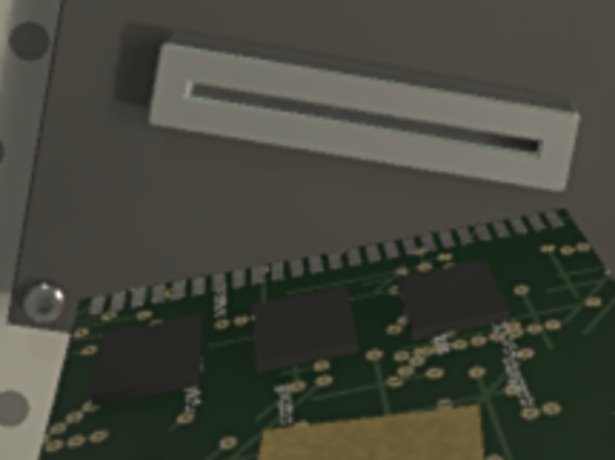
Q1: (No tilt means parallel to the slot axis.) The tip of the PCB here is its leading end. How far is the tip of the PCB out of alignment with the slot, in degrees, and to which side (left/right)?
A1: 9 degrees, left

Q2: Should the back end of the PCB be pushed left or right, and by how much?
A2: Left, 9°

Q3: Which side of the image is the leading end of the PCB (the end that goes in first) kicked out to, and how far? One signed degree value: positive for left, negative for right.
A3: 9°

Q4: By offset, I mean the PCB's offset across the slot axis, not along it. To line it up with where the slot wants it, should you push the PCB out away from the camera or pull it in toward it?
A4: Push out

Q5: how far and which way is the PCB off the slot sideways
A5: 1.8 mm left

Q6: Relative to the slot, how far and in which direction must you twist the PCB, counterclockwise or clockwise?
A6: Twist it 16° clockwise.

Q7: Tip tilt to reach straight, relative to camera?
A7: 3° toward the camera.

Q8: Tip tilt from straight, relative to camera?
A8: 3° away from the camera.

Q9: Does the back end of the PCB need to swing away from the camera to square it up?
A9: Yes
